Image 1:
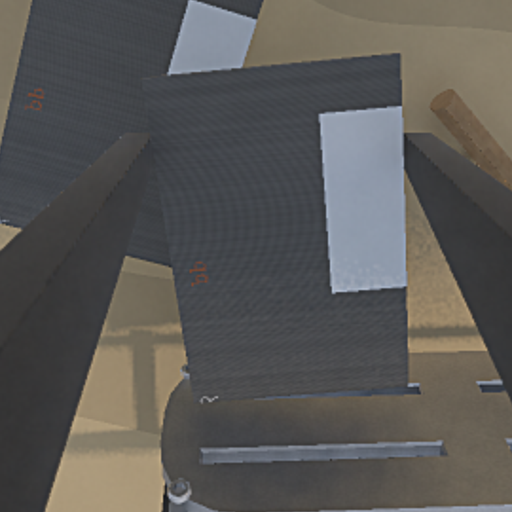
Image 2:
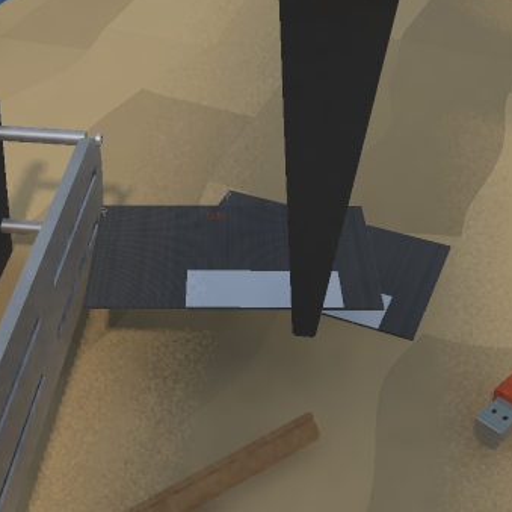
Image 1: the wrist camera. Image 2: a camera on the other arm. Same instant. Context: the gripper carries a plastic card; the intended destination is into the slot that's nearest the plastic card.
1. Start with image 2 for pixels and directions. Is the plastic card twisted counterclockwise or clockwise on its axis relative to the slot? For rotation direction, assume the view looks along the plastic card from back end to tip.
clockwise

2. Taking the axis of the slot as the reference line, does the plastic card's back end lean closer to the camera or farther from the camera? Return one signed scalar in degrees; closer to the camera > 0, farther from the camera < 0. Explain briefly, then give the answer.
If it were straight, the plastic card would be seen about 79° from end-on
It's seen about 83° from end-on
Its back end leans 83 - 79 = 4° farther from the camera, so its tip points closer to the camera
=> -4

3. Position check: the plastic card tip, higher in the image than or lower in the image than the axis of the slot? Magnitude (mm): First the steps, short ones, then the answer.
Tip at [93, 253], slot at [79, 272]
Gap along the axis ≈ 3.6 mm
Pushed straight in, it lands at [81, 252]
Its miss has a component of 20.2 px up in the image
Scale that way ≈ 3.3 px/mm
Offset = 20.2 / 3.3 = 6.1 mm
=> higher, 6.1 mm

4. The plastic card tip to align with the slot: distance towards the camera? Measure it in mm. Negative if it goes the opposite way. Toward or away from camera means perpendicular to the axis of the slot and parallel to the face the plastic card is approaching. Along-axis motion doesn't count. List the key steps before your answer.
Image 2: tip at [93, 253], slot at [79, 272]
Image 1: tip at [300, 394], slot at [313, 391]
Let g be the gap along the axis, d the offset away from image 2's camera, and s the offset downward in image 2
s ≈ -6.1 mm
In image 2 it looks 3.6 mm out along the axis: 0.98 g + 0.2 d = 3.6
In image 1 it looks -3.1 mm across the axis (right is positive): -0.87 d + 0.49 s = -3.1
Solving: g = 3.6 mm, d = 0.1 mm
=> 0.1

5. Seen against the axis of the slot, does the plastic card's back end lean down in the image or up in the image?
up
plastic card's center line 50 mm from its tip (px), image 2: [254, 253]
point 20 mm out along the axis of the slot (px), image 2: [143, 277]
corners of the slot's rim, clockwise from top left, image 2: [97, 216], [97, 224], [58, 337], [58, 328]
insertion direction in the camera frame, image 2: [-0.99, -0.05, 0.12]
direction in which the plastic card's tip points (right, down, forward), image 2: [-1.00, 0.00, 0.04]
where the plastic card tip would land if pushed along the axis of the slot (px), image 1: [300, 405]
